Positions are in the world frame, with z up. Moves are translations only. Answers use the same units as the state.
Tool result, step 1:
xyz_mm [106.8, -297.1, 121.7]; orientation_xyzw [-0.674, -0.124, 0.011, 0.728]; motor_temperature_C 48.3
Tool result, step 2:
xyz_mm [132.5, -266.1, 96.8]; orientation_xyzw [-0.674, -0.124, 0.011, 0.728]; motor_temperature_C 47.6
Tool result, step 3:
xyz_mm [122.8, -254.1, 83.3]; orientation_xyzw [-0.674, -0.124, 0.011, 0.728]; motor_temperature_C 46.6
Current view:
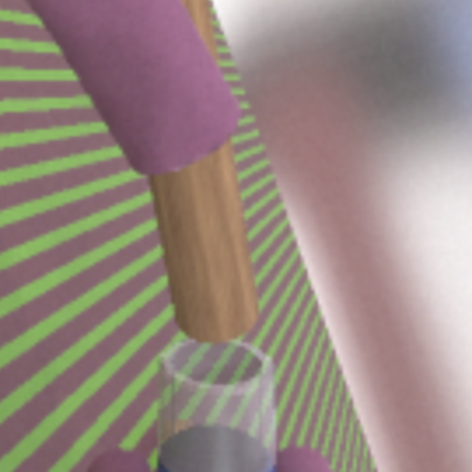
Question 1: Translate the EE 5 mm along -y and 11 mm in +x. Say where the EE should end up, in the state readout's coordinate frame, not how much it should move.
[133.8, -259.1, 83.3]
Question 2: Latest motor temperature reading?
46.6 C
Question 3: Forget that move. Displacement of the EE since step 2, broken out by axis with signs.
[-9.7, 12.0, -13.5]
